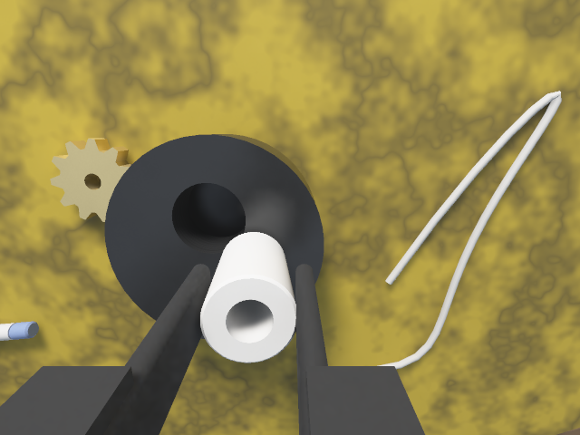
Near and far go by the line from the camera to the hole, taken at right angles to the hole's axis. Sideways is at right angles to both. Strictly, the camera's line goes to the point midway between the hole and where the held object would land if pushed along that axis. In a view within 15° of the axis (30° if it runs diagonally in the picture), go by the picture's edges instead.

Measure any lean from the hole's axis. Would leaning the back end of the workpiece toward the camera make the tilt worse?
Yes

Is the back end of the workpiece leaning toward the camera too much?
Yes

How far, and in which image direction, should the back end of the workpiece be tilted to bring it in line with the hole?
2.9° to the left

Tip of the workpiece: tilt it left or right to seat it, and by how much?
Right by 2.9°

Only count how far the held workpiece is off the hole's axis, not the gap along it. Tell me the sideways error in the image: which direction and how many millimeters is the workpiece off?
Right, 26.6 mm

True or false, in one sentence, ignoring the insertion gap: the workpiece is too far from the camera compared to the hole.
True, it is too far from the camera.

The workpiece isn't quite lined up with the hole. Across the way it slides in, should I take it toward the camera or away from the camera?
toward

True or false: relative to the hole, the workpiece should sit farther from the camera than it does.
False
